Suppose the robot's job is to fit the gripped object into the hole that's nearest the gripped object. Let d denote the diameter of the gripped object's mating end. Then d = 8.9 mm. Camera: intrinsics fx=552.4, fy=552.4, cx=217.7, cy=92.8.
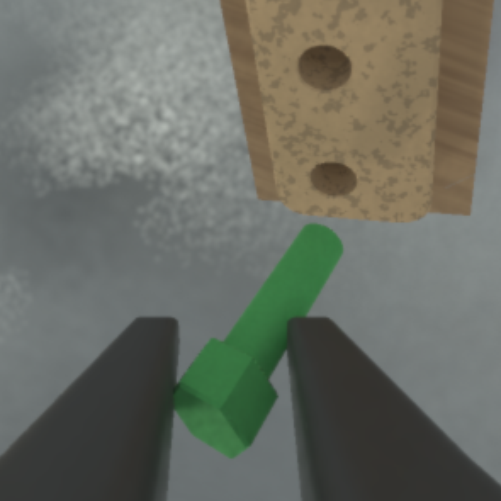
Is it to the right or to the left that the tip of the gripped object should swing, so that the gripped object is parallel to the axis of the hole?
Left
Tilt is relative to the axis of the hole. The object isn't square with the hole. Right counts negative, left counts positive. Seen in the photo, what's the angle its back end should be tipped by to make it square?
-18°
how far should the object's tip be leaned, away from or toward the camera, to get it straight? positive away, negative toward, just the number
-4°
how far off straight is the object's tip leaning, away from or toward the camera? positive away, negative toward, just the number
+4°
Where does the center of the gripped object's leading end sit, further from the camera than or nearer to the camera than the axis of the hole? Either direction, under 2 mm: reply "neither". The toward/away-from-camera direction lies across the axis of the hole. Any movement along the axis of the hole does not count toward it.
Further
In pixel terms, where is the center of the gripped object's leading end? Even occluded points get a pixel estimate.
[324, 237]
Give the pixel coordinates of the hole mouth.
[333, 180]
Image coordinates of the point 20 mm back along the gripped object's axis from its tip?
[275, 313]
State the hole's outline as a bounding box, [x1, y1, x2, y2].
[310, 163, 357, 197]
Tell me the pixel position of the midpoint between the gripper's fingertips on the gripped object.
[232, 331]
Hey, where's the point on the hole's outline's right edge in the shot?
[357, 185]
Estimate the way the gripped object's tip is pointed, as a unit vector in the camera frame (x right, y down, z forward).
[0.55, -0.46, 0.70]
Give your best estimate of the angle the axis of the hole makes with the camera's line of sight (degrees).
45
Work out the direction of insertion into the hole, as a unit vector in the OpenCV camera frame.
[0.27, -0.58, 0.77]
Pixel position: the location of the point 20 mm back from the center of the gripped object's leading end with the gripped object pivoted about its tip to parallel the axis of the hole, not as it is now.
[310, 331]
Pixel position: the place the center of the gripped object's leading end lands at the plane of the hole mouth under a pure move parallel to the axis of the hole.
[331, 190]
